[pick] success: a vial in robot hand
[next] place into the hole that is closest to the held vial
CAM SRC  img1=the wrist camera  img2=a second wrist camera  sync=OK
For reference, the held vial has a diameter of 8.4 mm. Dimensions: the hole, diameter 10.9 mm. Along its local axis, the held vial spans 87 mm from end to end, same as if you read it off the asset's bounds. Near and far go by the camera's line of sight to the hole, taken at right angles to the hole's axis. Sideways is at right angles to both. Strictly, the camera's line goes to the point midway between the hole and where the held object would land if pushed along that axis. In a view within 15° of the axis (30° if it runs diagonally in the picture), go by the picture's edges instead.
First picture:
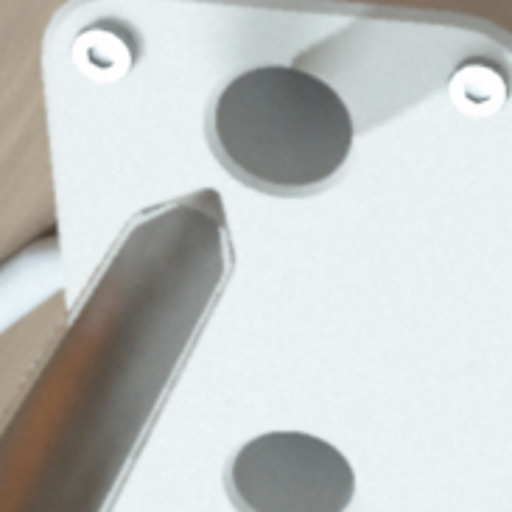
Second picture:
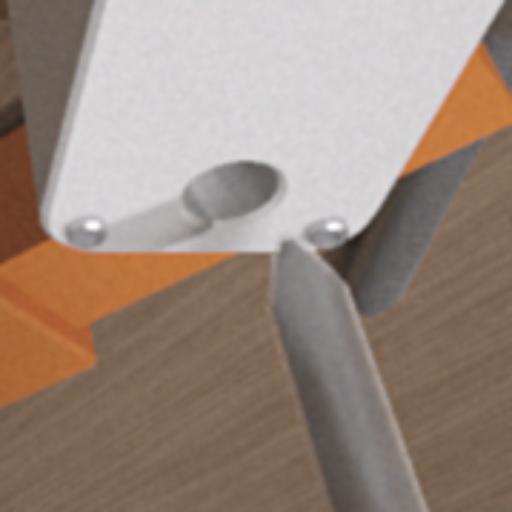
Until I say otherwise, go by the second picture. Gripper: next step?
Shift the vial 4.2 mm left. Then slide it straight in.
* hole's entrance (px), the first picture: (281, 131)
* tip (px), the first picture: (208, 198)
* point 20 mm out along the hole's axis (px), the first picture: (205, 273)
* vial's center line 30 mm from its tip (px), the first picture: (57, 461)
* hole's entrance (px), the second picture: (232, 196)
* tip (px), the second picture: (286, 237)
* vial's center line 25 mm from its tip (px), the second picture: (358, 458)
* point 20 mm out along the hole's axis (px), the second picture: (278, 353)
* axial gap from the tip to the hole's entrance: 7.3 mm
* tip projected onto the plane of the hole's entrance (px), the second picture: (269, 184)
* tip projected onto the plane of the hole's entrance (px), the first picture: (236, 150)
